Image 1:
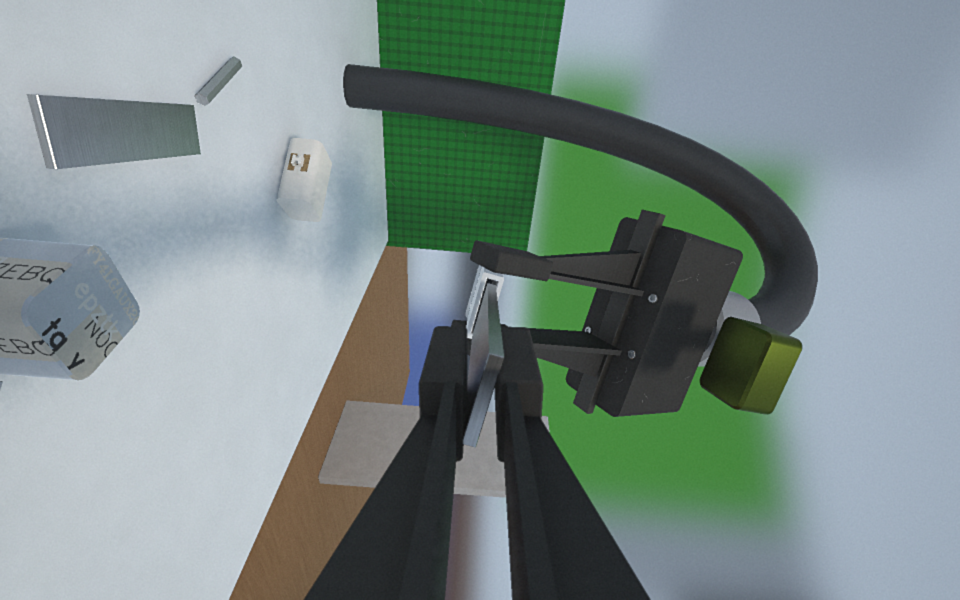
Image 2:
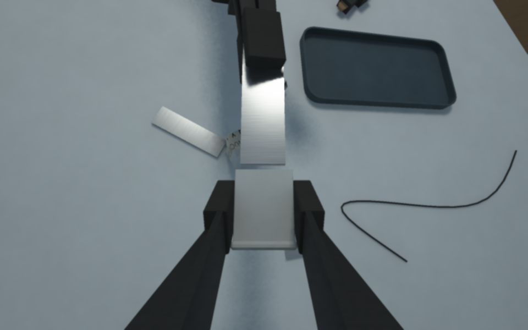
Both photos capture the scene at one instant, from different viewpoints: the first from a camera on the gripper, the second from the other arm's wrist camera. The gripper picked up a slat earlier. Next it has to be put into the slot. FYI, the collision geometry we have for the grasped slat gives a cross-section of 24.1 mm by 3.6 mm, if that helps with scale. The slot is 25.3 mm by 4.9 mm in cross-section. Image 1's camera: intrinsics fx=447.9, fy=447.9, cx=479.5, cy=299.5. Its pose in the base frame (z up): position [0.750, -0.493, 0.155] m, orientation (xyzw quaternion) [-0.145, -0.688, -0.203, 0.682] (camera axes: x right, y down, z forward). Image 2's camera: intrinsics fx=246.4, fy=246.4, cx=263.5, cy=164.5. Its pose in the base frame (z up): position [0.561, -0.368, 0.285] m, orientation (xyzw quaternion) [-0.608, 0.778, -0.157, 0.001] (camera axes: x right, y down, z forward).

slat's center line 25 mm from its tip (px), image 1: (483, 328)
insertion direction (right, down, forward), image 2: [0.00, 0.97, -0.25]
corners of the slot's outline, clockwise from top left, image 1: (487, 278), (498, 281), (481, 336), (471, 333)
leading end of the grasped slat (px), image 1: (483, 311)
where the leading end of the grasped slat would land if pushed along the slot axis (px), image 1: (483, 309)

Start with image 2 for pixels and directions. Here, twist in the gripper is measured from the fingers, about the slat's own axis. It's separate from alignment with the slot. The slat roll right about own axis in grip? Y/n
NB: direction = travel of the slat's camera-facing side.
no
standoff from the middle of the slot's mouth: 3.5 mm
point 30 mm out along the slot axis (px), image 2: (263, 119)

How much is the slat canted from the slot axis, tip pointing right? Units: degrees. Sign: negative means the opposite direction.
0
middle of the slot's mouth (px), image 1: (484, 307)
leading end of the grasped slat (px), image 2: (262, 165)
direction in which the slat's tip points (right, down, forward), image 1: [0.01, -0.22, 0.97]
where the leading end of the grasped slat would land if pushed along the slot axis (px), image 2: (262, 171)
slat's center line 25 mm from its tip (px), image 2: (262, 122)
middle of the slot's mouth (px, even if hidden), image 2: (264, 171)
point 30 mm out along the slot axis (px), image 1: (484, 327)

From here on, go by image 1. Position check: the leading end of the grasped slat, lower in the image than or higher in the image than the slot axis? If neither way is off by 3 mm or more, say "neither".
neither
